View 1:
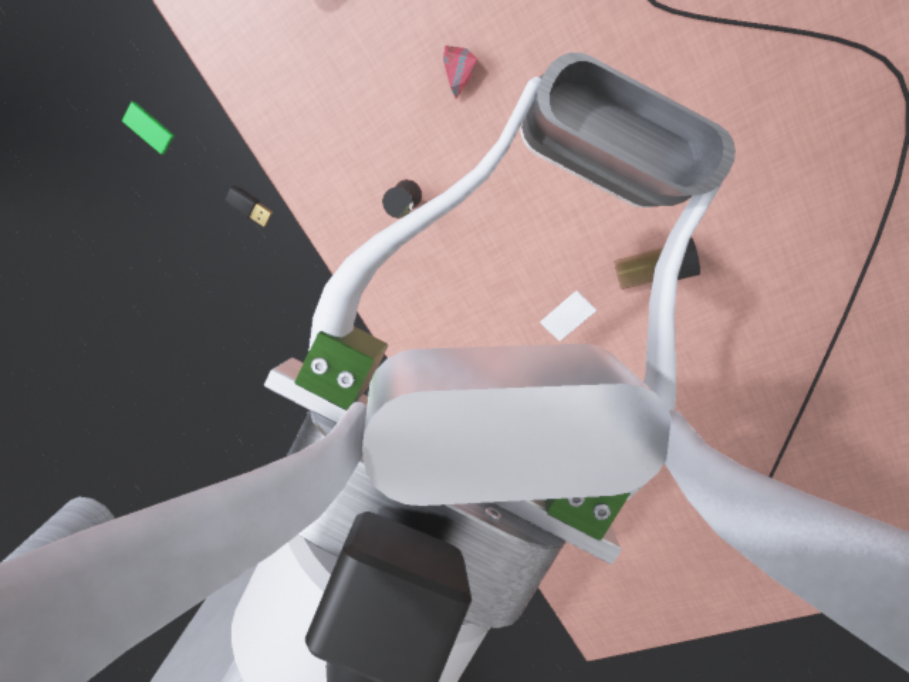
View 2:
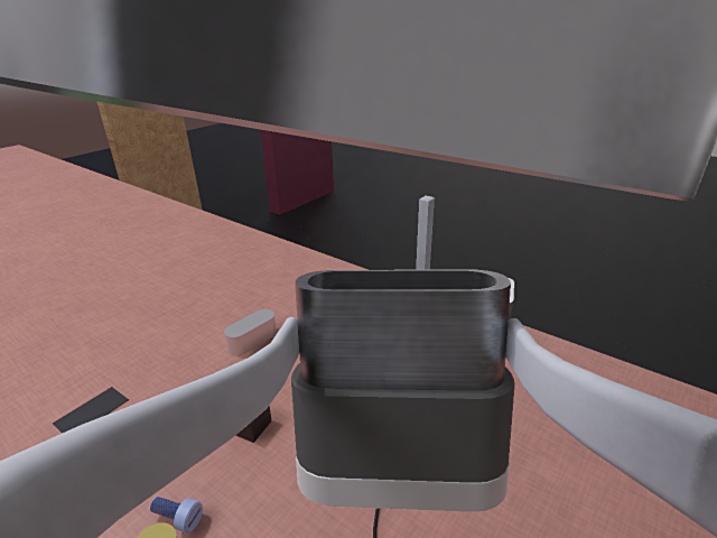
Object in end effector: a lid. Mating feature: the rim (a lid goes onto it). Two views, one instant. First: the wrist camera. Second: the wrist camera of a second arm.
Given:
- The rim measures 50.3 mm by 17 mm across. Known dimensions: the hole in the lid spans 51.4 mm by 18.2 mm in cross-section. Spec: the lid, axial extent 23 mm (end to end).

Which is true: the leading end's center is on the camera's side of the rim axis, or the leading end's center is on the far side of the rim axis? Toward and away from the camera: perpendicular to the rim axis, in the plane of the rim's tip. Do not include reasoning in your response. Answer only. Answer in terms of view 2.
camera's side

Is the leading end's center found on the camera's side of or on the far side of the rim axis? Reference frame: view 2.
camera's side
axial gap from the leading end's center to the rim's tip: 31.2 mm
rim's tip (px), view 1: (636, 124)

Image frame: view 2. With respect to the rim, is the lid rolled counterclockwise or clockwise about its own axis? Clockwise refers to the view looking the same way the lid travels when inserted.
counterclockwise

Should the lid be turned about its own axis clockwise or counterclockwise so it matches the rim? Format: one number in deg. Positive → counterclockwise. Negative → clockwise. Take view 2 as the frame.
-27
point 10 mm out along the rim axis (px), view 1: (645, 118)
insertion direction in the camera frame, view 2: [0.03, 0.96, 0.28]
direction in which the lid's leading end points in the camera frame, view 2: [-0.17, 0.94, 0.29]
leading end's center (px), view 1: (498, 395)
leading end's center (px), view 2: (400, 149)
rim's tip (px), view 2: (400, 279)
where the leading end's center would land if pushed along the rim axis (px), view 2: (399, 474)
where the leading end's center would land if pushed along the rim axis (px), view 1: (499, 358)
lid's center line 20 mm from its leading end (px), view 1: (517, 437)
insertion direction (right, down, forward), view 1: [0.09, -0.23, 0.97]
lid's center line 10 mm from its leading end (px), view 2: (427, 12)
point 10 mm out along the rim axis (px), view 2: (400, 238)

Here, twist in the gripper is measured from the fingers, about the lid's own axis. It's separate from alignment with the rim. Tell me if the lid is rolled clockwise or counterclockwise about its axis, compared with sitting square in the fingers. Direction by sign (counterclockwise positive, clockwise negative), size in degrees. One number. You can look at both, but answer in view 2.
0

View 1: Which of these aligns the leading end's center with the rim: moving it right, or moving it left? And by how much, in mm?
right, 31.2 mm

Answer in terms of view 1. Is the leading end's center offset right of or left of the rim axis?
left

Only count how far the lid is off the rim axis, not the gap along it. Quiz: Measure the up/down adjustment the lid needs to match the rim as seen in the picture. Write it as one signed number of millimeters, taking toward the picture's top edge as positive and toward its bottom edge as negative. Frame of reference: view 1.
+58.5 mm
